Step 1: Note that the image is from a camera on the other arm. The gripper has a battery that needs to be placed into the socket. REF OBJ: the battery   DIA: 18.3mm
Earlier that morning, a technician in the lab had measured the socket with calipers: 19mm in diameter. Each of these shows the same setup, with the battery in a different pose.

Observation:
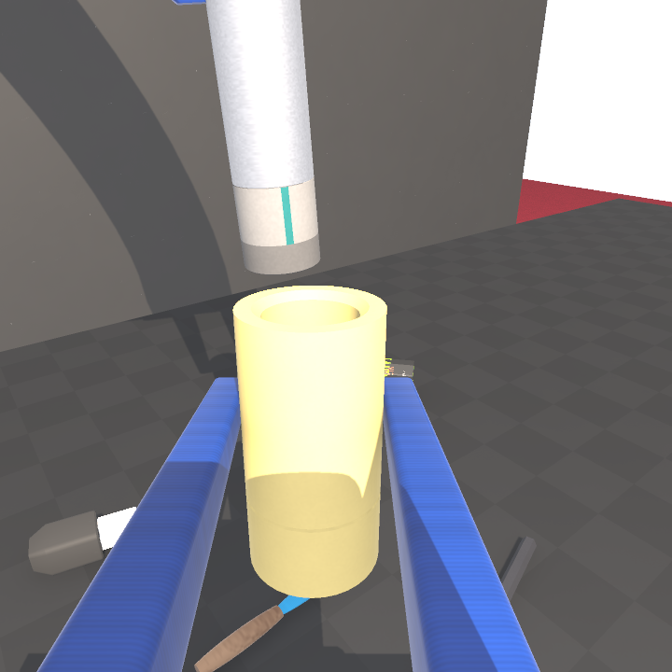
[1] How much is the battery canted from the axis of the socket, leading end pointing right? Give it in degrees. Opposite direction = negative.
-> 4

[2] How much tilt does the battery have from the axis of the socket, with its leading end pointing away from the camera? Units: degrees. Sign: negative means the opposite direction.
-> 6
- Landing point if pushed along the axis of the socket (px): (282, 267)
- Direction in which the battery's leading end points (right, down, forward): [0.06, 0.89, 0.46]

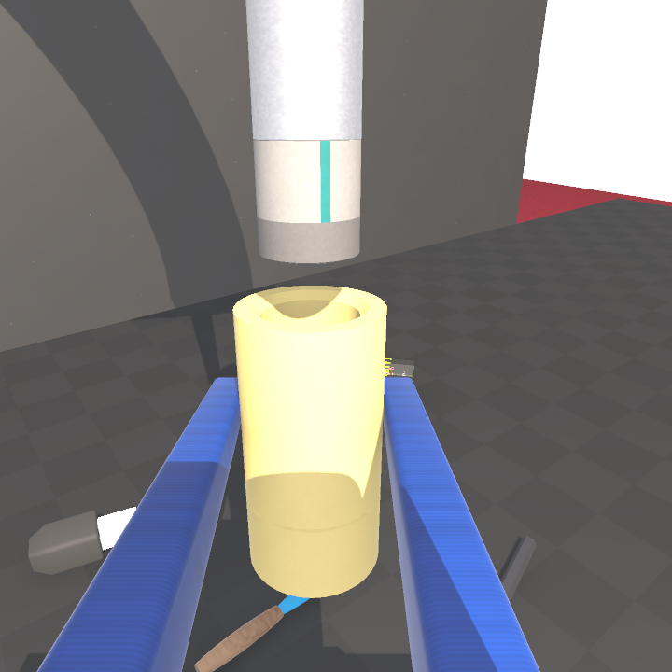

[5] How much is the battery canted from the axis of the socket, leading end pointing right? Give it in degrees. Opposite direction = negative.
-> 0

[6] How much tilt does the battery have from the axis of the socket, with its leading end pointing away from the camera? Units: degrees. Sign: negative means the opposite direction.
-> 0
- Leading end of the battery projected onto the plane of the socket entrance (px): (310, 306)
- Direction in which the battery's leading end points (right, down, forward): [0.00, 0.93, 0.36]

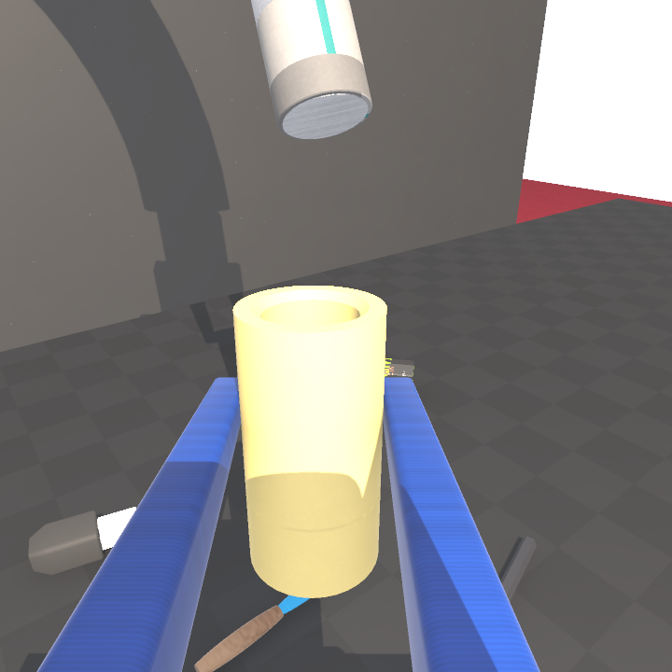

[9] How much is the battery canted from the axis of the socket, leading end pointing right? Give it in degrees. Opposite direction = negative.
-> 11

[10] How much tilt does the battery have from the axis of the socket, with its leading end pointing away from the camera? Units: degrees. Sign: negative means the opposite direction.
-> -25
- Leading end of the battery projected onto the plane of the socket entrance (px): (326, 287)
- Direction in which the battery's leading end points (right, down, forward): [0.21, 0.98, -0.07]

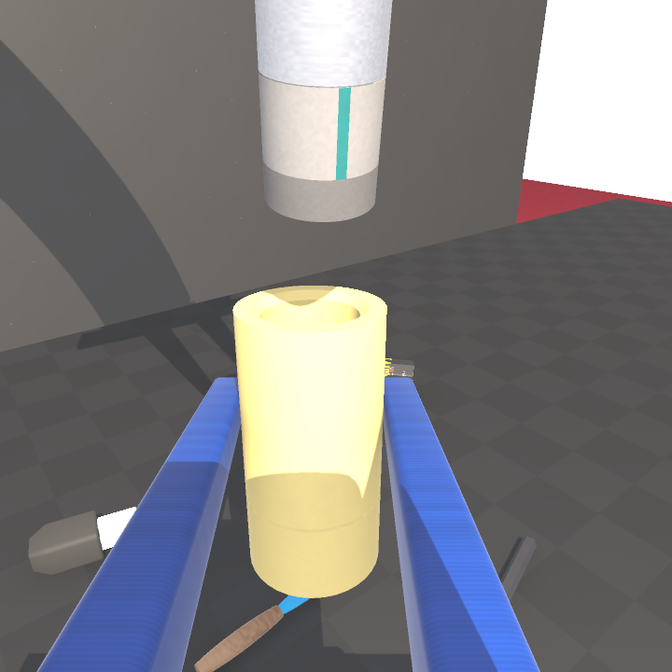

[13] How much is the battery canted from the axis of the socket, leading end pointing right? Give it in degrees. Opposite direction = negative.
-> -1

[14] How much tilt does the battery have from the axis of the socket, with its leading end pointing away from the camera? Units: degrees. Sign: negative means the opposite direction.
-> 18
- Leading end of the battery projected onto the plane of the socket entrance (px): (321, 315)
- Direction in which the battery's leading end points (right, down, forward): [-0.04, 0.78, 0.62]

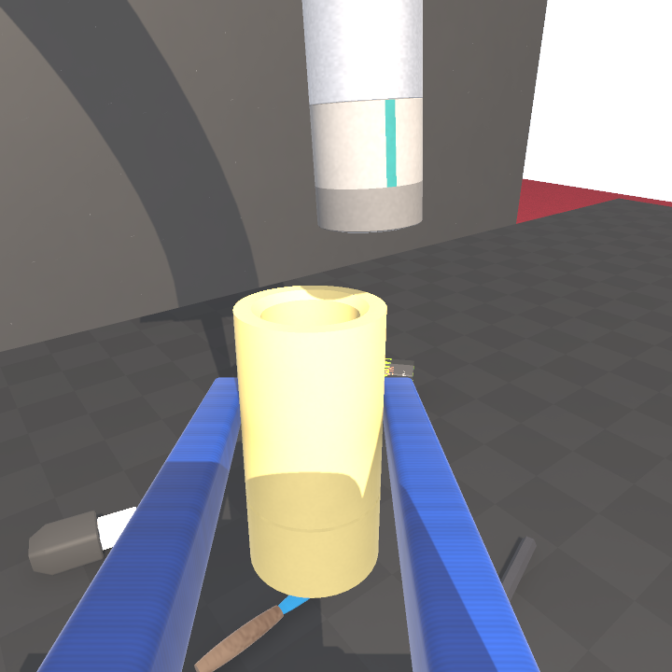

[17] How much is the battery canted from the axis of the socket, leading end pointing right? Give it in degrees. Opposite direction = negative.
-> 3

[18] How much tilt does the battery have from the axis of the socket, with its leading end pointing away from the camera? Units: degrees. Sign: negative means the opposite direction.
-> 1
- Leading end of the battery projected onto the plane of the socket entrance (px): (367, 308)
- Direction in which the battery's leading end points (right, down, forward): [0.06, 0.93, 0.37]

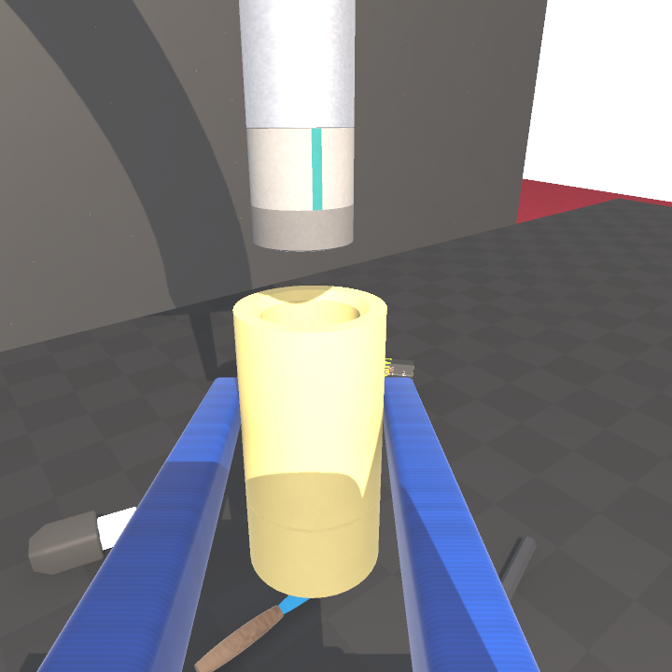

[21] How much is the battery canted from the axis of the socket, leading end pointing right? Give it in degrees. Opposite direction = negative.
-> 0

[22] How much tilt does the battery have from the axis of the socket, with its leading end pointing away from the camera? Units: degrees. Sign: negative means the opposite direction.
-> 0
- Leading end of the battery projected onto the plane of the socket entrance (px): (304, 303)
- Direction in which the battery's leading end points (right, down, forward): [0.00, 0.93, 0.36]
